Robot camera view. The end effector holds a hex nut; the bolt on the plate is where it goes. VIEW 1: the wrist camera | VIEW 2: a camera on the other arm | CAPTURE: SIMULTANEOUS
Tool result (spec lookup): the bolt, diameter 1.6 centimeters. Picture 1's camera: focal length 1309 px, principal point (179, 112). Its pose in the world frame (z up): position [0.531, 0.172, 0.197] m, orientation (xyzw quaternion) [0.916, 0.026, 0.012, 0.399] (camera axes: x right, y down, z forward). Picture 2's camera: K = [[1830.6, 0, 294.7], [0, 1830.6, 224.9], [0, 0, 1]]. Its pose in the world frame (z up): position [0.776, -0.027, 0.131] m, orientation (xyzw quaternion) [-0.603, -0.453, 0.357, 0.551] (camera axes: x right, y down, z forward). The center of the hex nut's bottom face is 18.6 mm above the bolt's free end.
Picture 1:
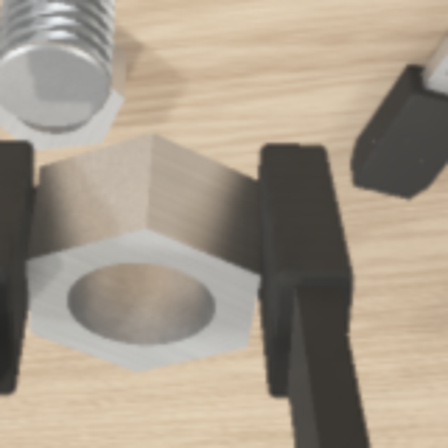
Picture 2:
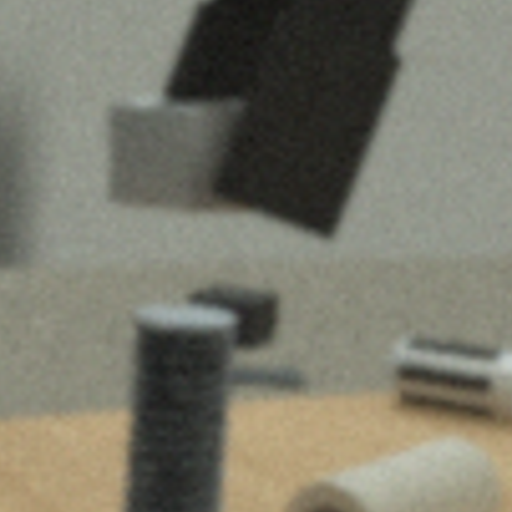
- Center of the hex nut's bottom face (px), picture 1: (147, 210)
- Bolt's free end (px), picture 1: (50, 88)
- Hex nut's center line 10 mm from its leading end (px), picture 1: (143, 279)
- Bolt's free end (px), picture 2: (184, 315)
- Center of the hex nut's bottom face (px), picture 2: (211, 202)
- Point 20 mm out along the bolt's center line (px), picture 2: (193, 180)
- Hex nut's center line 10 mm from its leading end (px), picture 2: (213, 130)
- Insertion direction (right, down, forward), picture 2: [-0.07, 0.99, 0.14]
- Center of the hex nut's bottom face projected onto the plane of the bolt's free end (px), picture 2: (203, 333)
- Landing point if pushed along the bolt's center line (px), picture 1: (150, 97)
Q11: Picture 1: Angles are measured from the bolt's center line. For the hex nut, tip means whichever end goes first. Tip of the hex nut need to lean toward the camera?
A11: No
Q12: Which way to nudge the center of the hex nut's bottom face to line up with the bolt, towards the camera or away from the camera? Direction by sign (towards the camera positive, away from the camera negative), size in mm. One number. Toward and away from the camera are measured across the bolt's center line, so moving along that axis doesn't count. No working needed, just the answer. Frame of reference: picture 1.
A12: 1
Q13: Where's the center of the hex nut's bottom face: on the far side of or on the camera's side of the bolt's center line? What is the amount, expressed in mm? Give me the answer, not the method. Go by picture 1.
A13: Far side, 1 mm
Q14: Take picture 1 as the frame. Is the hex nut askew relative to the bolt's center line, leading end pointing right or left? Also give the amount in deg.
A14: Right, 2 degrees
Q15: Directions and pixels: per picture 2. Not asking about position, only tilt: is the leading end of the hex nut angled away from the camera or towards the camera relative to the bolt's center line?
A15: Towards
